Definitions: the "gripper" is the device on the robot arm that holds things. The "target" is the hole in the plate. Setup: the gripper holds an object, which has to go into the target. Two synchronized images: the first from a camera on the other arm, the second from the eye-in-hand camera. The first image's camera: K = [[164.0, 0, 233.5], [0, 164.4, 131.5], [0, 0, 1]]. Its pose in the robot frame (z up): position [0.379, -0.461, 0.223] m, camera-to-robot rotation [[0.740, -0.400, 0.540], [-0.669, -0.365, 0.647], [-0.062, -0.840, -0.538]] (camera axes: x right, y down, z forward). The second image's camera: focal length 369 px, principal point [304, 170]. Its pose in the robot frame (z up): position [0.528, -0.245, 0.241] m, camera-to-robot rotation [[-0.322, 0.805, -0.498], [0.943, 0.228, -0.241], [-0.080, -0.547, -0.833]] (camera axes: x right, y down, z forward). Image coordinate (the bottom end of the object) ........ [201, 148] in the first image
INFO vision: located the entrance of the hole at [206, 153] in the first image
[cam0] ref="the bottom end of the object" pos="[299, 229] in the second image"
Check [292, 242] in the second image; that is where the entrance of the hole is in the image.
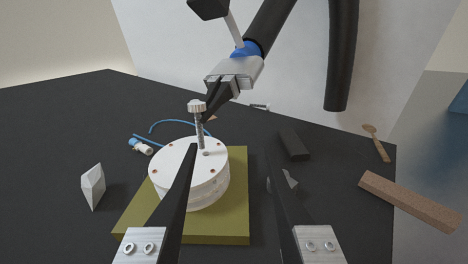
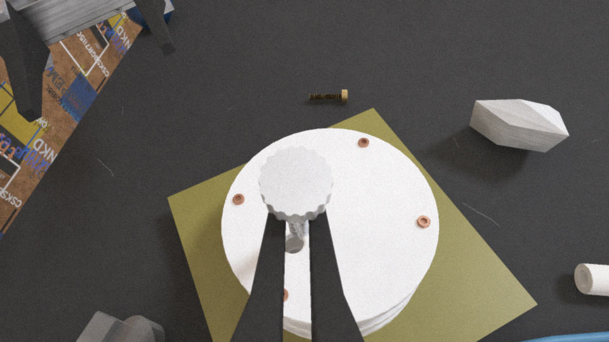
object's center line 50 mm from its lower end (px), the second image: [296, 195]
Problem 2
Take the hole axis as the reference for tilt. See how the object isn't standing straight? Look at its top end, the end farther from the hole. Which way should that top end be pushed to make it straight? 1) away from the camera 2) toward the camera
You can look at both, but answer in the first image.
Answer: 2
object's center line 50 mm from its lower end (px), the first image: [197, 115]
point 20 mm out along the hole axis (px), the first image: [204, 142]
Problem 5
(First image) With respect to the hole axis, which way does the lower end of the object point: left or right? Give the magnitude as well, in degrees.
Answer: left, 4.5°
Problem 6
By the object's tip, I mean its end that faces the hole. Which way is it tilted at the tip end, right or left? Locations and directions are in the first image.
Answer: left
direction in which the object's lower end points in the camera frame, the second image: [0.01, 0.39, 0.92]
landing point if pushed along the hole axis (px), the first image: [202, 153]
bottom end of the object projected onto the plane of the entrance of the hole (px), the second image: [301, 237]
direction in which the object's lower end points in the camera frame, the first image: [0.04, 0.93, 0.36]
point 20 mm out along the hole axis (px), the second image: [288, 225]
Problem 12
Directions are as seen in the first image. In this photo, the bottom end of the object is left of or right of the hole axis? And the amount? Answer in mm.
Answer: left, 4.9 mm
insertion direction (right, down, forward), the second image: [0.08, 0.55, 0.83]
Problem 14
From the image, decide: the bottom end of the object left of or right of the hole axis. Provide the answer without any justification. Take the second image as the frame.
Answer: right
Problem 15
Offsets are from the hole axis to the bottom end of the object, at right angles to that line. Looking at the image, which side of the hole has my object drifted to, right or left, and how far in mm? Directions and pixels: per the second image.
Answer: Right, 4.7 mm
